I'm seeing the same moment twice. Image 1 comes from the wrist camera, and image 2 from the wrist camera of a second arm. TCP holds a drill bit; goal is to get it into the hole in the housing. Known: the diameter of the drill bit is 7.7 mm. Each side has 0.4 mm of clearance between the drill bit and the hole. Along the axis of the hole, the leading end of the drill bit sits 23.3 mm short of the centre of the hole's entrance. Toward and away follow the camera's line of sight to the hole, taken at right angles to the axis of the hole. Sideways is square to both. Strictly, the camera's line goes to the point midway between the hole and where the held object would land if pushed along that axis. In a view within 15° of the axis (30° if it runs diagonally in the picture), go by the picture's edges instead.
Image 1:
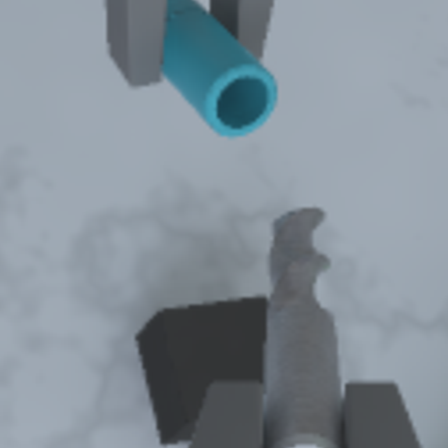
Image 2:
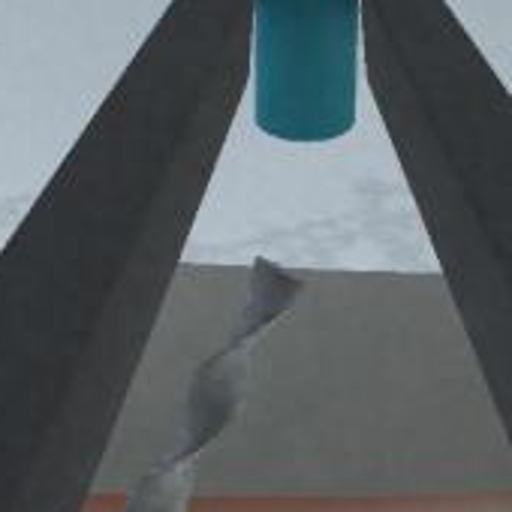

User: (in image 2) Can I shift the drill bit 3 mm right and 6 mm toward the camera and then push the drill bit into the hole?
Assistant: No. Tilt the drill bit's rear end 26° right and 18° away from the camera, pivoting on its leading end. Then make that move, and guide it straight in.
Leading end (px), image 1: [298, 221]
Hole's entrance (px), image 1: [242, 102]
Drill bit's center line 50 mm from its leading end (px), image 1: [302, 365]
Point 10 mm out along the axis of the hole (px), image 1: [273, 134]
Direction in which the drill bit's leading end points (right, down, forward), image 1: [0.03, -0.42, 0.91]
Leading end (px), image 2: [282, 269]
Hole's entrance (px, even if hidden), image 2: [305, 122]
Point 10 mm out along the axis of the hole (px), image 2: [303, 198]
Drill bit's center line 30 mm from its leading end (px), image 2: [179, 462]
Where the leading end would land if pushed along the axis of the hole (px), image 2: [284, 103]
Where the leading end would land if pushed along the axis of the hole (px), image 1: [225, 140]
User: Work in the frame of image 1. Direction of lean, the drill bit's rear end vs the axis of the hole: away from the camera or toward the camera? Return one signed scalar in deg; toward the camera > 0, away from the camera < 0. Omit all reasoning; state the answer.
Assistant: 30
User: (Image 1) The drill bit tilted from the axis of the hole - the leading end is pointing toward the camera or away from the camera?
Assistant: Away
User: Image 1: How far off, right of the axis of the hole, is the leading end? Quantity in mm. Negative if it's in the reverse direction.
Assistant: -5
